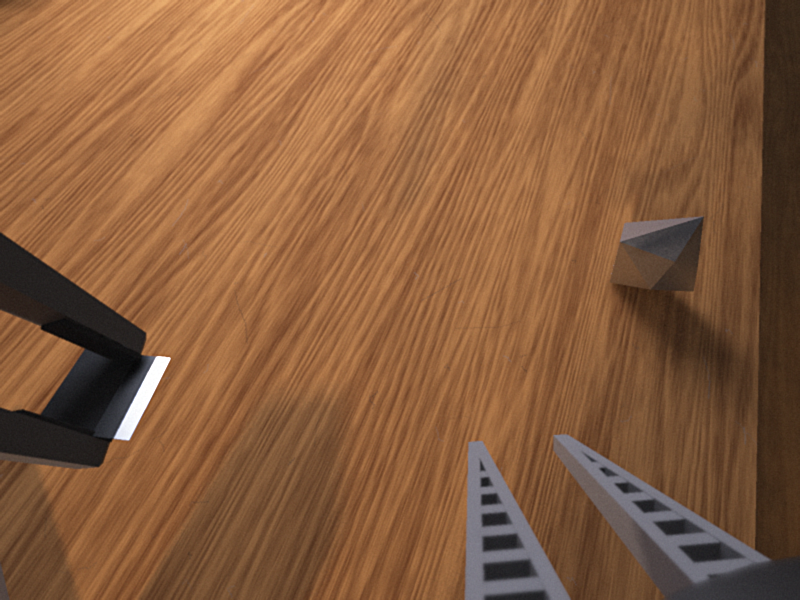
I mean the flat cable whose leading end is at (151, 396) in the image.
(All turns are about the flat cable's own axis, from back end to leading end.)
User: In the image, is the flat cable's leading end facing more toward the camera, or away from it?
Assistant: toward
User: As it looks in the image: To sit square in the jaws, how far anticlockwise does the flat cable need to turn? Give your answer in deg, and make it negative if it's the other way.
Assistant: 17
